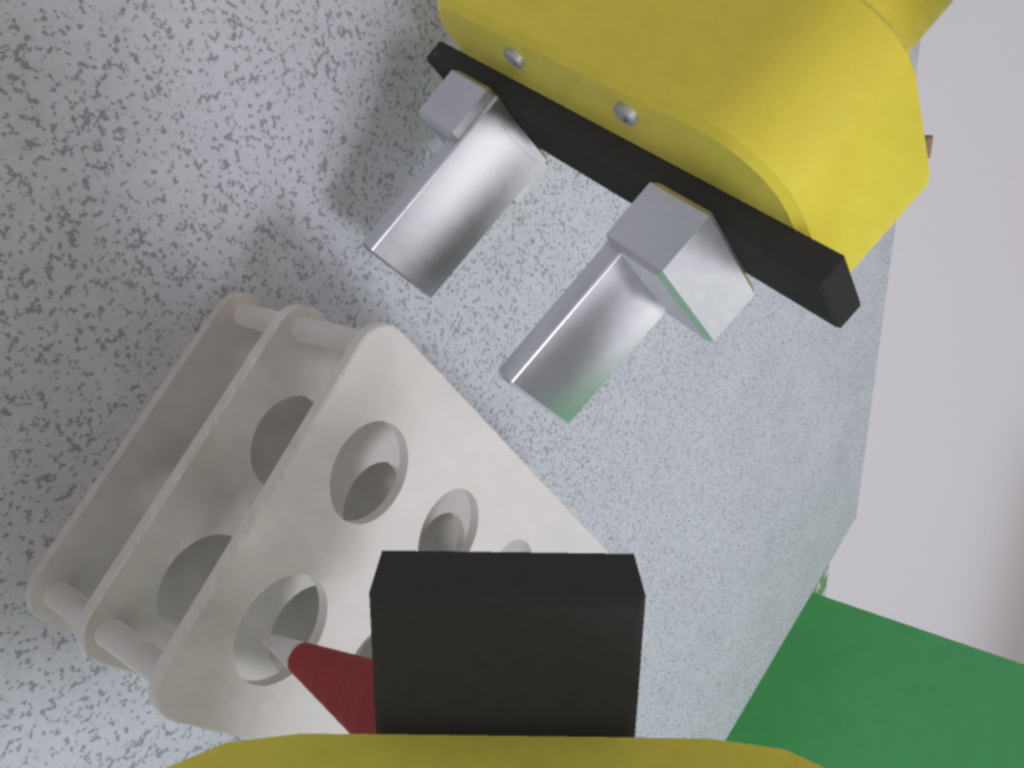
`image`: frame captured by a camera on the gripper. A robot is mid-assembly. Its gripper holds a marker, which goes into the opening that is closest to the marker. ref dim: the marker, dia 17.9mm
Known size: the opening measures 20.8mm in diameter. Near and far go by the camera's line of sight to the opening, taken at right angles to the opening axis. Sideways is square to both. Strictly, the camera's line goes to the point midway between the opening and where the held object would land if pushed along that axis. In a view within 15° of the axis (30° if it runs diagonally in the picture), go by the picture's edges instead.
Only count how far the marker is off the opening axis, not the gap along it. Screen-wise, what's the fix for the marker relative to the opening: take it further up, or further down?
Take it further up on the screen.

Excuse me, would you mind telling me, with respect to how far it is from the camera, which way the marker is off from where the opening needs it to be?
Too near the camera

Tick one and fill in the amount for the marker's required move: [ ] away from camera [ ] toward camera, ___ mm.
Away from camera, 2.5 mm

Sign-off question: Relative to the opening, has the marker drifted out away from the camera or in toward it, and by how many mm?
In toward the camera, 2.5 mm
